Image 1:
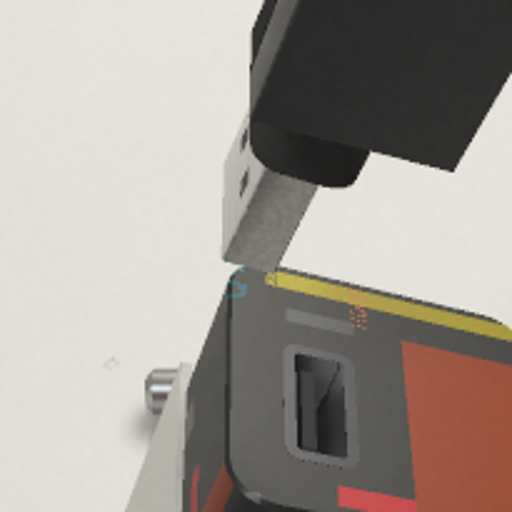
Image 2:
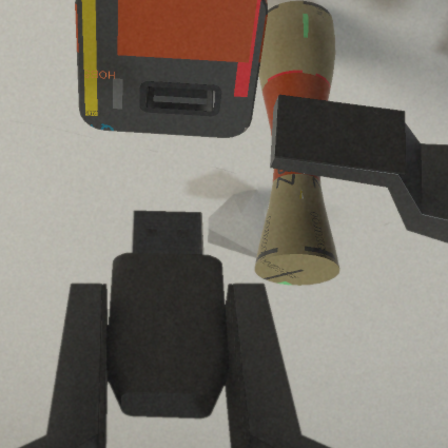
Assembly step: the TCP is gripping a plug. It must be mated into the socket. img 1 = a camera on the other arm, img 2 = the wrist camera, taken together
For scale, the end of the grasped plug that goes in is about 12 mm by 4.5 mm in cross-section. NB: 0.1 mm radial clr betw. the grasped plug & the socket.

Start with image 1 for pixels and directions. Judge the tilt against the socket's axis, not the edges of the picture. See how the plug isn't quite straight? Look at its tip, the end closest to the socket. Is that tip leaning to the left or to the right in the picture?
Left

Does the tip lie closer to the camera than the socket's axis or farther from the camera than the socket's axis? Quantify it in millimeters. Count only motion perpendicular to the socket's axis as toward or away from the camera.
2.6 mm closer

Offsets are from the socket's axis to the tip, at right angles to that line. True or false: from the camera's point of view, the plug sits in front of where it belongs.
True
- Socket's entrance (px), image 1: [320, 405]
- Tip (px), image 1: [247, 218]
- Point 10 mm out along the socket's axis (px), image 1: [356, 329]
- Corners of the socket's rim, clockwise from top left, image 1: [294, 353], [342, 363], [347, 459], [297, 449]
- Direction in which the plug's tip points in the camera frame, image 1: [-0.41, 0.60, 0.69]
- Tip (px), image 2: [167, 219]
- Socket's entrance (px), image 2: [180, 98]
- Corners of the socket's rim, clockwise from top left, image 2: [146, 86], [215, 90], [213, 111], [145, 107]
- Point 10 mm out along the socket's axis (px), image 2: [177, 135]
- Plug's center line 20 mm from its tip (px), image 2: [167, 307]
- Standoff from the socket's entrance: 18.3 mm
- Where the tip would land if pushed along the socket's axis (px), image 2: [172, 150]
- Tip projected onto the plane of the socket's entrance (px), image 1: [189, 370]
